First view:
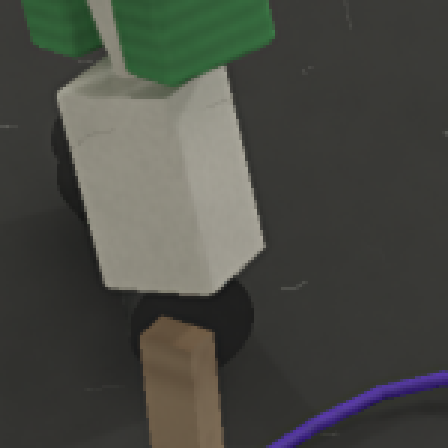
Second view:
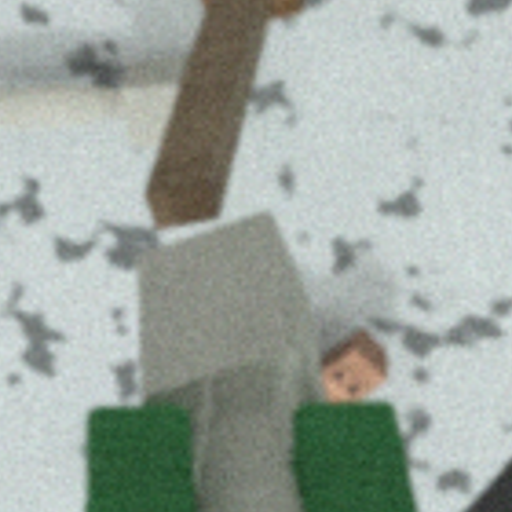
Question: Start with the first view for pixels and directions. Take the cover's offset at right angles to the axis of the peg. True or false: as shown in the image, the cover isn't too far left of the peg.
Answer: True
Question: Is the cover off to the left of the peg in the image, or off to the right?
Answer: It's off to the right.
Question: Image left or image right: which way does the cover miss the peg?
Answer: Image right
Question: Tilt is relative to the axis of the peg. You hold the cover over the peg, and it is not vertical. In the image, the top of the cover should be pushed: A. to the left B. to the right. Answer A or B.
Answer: B
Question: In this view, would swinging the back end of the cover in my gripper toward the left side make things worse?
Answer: Yes
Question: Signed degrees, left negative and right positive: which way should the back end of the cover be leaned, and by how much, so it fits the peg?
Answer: +7°
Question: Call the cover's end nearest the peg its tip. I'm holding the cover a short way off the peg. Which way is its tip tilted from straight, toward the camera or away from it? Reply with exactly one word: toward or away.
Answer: toward
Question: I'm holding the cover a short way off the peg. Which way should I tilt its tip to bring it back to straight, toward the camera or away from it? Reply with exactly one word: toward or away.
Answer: away
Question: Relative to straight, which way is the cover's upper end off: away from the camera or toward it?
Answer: Its upper end is off away from the camera.
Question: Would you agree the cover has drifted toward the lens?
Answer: No
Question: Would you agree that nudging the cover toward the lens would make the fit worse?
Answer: No
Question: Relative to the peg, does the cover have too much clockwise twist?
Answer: No.
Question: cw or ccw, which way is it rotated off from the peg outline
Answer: ccw
